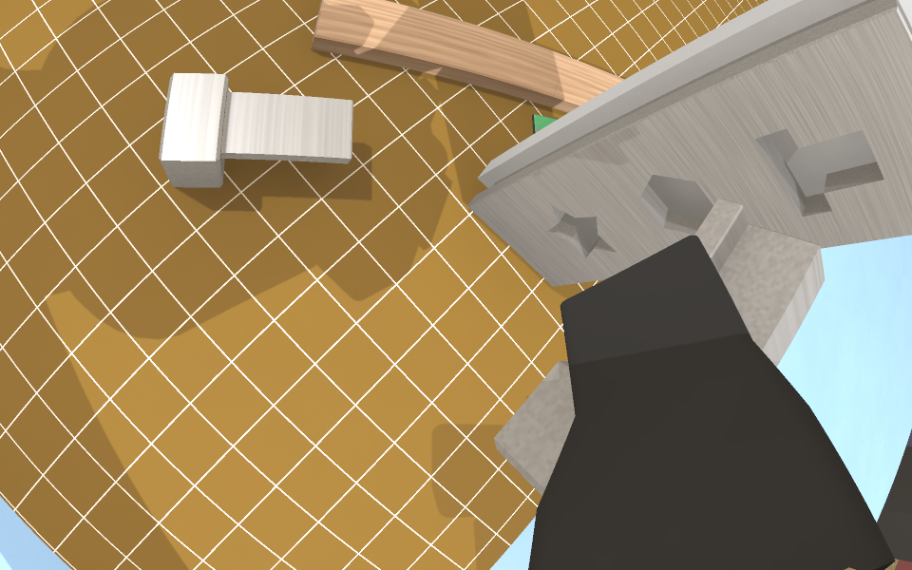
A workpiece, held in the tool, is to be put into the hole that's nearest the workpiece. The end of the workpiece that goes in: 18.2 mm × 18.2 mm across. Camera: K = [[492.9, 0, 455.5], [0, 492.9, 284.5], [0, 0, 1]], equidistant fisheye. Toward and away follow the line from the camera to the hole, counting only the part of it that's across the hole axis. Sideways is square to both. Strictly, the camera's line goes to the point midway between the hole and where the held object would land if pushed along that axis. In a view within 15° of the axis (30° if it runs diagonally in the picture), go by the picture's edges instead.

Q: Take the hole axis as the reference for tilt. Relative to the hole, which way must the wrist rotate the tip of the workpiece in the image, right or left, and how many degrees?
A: Left, 12 degrees
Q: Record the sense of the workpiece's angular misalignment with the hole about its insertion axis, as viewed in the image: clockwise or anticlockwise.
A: clockwise
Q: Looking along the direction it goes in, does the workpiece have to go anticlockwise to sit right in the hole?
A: Yes
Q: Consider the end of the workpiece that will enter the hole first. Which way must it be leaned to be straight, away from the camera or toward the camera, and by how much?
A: Away from the camera, 8°
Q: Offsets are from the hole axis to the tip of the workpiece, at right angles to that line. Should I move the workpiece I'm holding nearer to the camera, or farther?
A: I should move it nearer.
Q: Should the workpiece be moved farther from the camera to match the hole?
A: No
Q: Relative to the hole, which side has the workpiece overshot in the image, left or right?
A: Left
